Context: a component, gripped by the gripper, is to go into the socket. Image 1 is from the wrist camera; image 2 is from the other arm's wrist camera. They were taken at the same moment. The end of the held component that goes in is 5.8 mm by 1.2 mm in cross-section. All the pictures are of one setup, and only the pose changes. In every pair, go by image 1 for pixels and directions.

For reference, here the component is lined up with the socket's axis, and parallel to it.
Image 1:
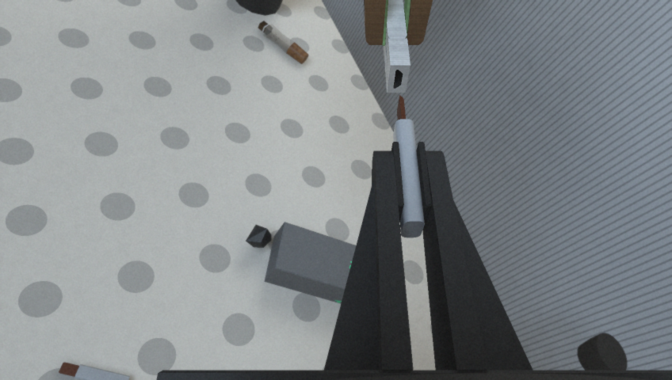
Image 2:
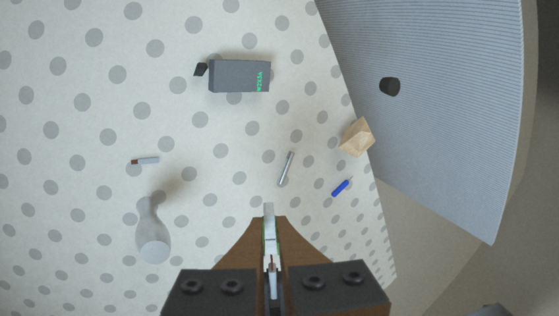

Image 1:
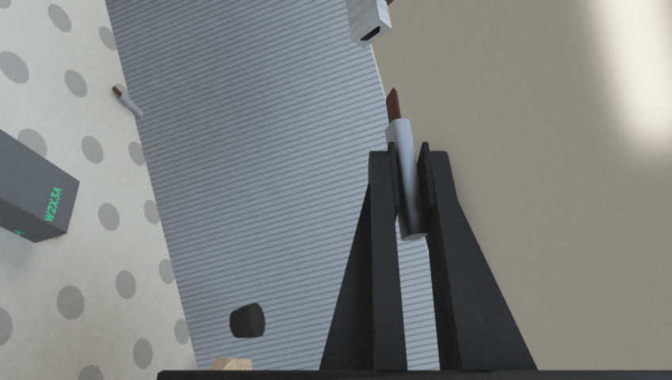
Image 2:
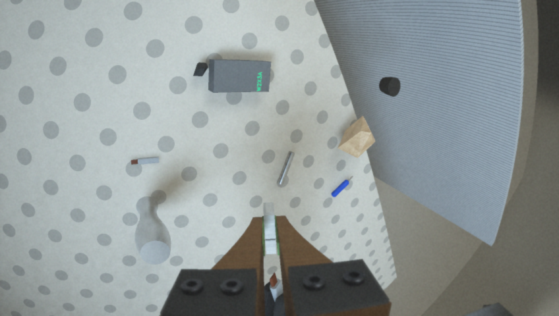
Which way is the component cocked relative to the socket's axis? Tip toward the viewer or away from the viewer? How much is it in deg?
9 degrees toward

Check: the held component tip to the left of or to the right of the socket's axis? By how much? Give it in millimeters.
2 mm right

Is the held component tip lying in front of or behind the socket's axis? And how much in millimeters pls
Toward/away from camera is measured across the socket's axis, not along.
1 mm in front

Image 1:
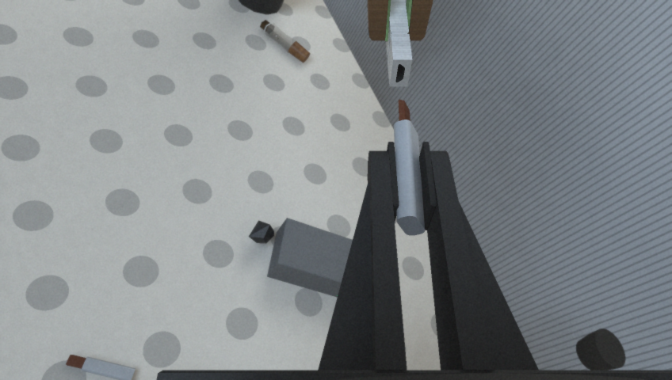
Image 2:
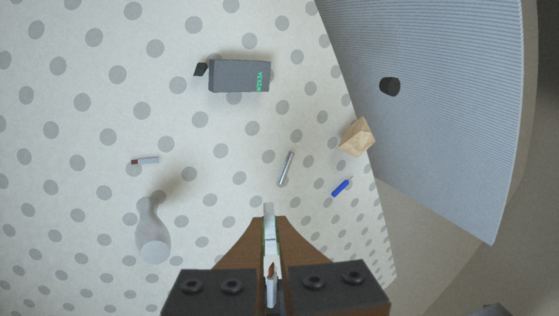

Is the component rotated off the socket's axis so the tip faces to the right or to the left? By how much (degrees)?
2 degrees right

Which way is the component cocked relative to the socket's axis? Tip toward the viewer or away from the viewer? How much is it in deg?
5 degrees away

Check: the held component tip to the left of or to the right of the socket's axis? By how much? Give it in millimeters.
0 mm

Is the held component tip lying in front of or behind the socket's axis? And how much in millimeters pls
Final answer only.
1 mm in front
